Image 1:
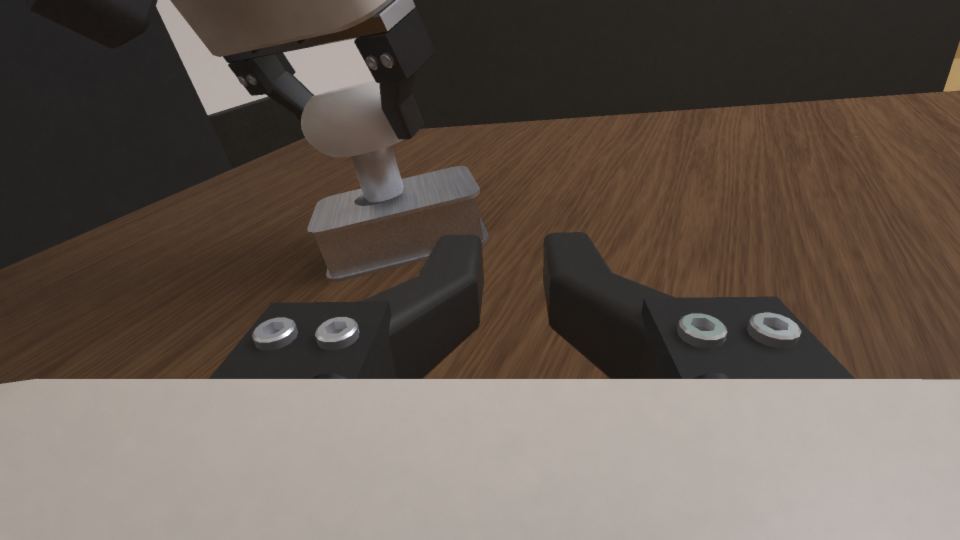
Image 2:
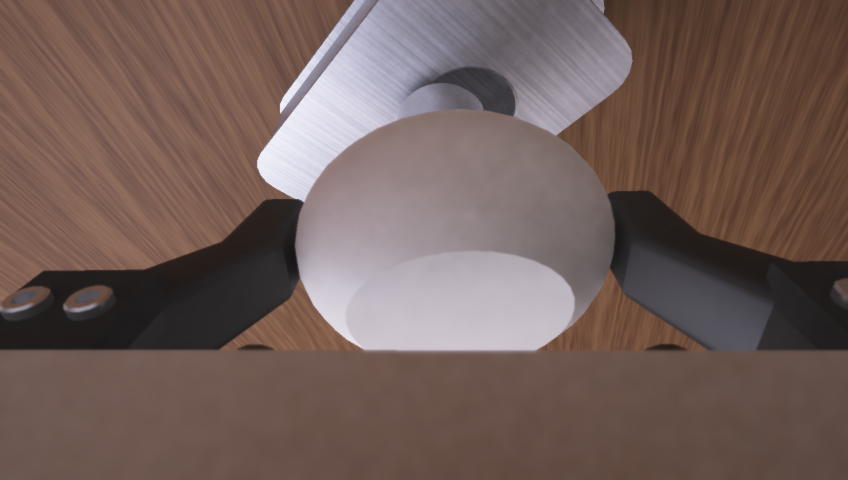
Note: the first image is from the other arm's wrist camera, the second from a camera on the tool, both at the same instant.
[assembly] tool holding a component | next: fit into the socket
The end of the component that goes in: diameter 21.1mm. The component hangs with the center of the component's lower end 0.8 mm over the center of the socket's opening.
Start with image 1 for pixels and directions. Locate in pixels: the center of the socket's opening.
(376, 196)
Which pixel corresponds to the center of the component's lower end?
(385, 195)
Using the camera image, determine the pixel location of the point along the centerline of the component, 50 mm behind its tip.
(353, 96)
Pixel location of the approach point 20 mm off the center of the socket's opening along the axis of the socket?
(364, 160)
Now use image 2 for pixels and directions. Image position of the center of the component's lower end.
(439, 118)
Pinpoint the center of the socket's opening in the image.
(468, 112)
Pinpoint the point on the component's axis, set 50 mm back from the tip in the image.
(457, 299)
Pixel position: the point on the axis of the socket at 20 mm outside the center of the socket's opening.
(472, 168)
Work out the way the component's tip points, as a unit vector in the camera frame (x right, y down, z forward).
[-0.03, -0.76, 0.65]
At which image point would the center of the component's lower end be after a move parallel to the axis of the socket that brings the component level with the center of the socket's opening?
(439, 116)
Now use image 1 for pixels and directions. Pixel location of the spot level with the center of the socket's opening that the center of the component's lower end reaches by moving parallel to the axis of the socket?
(385, 197)
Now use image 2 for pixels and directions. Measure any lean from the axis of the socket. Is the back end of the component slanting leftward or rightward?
It slants rightward.
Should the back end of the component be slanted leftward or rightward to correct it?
It should be slanted leftward.
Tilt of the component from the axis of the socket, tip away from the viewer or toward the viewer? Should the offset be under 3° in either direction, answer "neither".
neither
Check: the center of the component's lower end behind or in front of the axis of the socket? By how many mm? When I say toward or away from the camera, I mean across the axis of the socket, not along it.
behind, 0.6 mm
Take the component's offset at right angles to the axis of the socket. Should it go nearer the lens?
Yes
